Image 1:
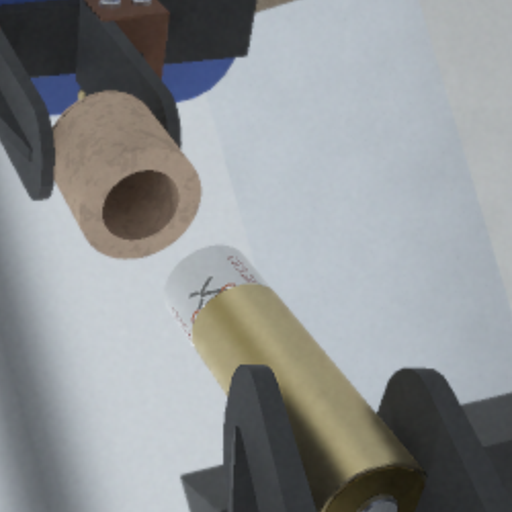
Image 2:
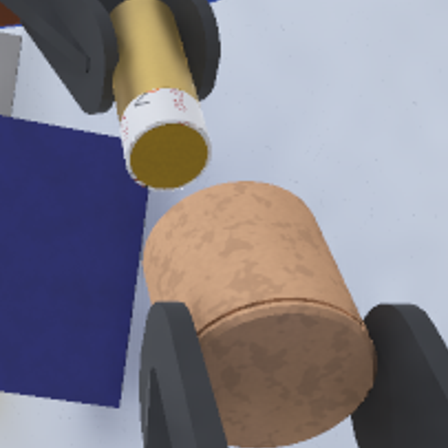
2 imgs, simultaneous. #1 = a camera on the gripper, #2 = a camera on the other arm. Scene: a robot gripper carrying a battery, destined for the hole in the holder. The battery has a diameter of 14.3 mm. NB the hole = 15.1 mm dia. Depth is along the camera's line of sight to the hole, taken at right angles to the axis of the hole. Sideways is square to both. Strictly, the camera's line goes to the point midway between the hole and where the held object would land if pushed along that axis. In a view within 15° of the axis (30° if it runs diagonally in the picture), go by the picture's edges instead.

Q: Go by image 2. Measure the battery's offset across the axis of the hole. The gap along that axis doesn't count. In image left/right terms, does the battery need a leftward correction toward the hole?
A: No
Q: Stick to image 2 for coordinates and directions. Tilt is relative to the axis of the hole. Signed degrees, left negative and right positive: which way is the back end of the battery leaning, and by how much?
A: +2°
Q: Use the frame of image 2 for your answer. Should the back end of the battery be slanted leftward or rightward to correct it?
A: It should be slanted leftward.
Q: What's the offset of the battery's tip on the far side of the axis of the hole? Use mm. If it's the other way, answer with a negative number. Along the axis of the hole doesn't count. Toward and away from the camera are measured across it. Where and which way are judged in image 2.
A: +5
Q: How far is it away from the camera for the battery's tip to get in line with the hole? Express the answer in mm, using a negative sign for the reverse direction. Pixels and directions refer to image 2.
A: -5
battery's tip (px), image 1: x=205, y=282
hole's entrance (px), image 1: x=140, y=206
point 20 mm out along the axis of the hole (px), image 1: x=176, y=261
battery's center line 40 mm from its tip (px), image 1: x=332, y=451
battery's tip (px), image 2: x=168, y=157
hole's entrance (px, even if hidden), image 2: x=229, y=253
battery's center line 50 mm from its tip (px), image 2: x=139, y=28
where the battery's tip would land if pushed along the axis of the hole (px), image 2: x=209, y=288
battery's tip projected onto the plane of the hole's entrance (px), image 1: x=134, y=176
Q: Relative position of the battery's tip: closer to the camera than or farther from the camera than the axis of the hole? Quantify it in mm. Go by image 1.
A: closer, 6 mm
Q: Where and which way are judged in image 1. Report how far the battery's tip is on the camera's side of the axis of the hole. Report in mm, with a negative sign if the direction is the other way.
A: +6
